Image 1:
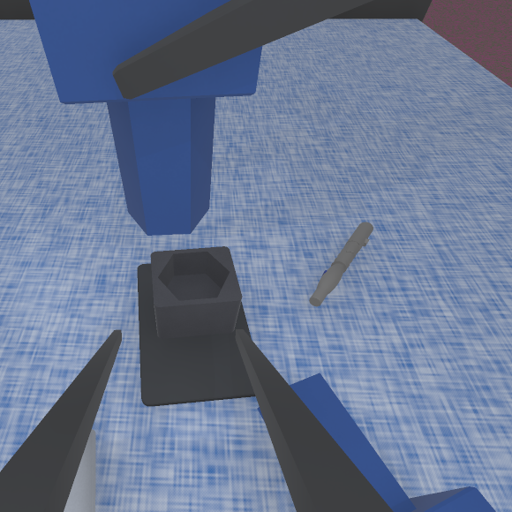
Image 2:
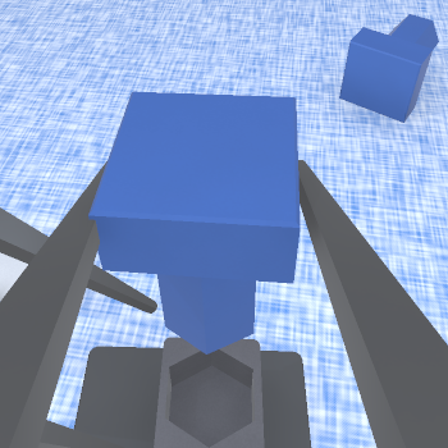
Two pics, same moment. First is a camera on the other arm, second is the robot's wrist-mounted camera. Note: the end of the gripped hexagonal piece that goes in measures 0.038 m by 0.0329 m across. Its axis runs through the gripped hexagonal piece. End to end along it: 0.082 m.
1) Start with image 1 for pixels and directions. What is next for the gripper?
Twist the gripped hexagonal piece 4° counterclockwise, as seen from its tail end. Shift the gripped hexagonal piece 13.2 mm right. Then guide it straight in.
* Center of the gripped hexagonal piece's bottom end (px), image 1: (168, 210)
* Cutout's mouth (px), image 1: (194, 274)
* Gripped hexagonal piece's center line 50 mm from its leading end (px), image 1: (160, 87)
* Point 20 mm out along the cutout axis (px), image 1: (195, 248)
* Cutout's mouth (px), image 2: (210, 392)
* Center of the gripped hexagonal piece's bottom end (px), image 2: (211, 307)
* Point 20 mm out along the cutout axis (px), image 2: (210, 371)
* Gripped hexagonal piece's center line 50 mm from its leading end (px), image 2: (207, 221)
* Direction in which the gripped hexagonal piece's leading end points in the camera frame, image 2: [0.04, 0.75, 0.66]
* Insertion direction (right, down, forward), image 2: [0.01, 0.74, 0.67]
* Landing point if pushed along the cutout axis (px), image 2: (212, 362)
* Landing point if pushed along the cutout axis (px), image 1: (171, 275)

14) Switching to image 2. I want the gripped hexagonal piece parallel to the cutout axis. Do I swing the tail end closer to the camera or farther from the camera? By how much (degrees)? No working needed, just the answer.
Closer, 1°

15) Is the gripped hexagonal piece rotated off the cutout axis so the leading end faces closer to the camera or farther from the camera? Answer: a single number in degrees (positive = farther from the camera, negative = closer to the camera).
-1
